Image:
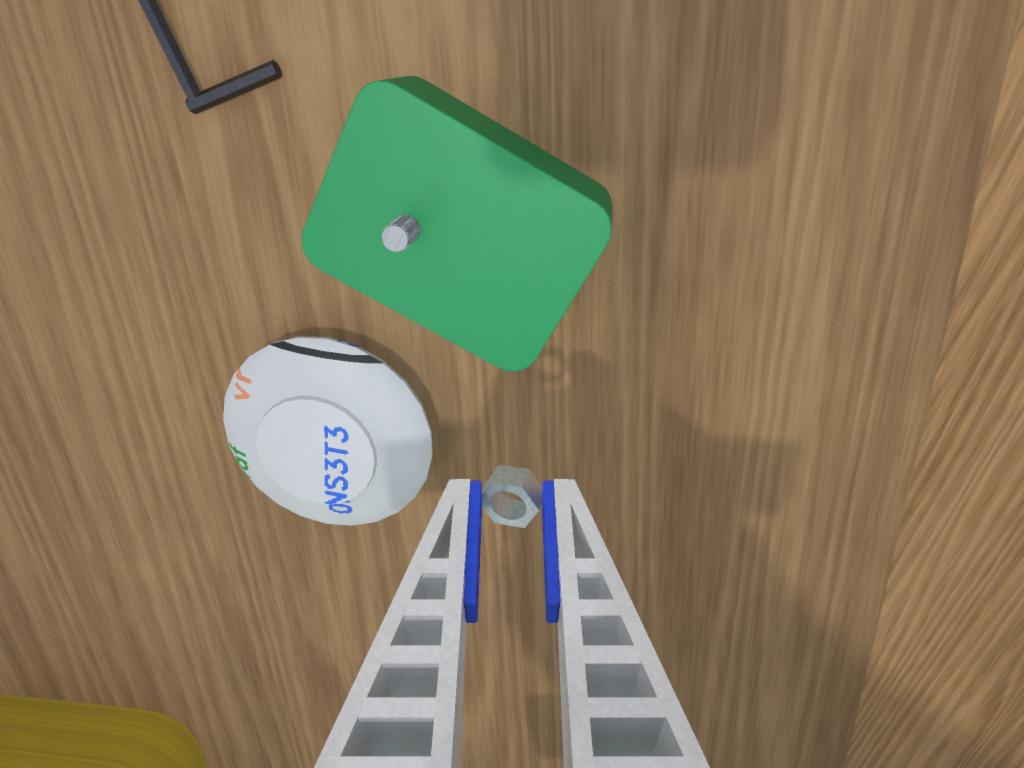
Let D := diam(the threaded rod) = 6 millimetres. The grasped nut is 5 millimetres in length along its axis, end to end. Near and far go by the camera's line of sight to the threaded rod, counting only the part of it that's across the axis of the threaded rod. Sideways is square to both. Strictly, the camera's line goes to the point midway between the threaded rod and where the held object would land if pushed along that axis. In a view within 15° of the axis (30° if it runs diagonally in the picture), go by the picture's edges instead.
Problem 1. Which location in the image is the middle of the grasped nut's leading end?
(515, 486)
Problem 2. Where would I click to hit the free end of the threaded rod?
(394, 238)
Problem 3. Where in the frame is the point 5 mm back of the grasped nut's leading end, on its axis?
(508, 505)
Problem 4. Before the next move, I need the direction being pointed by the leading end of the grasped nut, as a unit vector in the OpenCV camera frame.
[0.27, -0.55, 0.79]
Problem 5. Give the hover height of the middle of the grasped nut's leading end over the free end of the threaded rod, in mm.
35
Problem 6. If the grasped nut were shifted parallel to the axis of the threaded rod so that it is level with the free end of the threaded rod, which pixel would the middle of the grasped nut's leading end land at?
(535, 397)
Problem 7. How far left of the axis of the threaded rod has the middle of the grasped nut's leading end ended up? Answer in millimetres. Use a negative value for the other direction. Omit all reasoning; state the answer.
-43
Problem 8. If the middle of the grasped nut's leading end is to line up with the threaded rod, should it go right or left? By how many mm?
43 mm left
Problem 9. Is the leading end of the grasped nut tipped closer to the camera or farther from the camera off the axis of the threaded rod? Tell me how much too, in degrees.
11.2 degrees closer
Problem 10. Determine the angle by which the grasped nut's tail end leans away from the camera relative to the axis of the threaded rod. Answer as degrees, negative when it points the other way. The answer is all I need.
11.2
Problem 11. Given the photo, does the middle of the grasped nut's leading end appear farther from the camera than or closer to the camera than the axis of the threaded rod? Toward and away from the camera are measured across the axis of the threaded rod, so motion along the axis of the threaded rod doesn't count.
farther
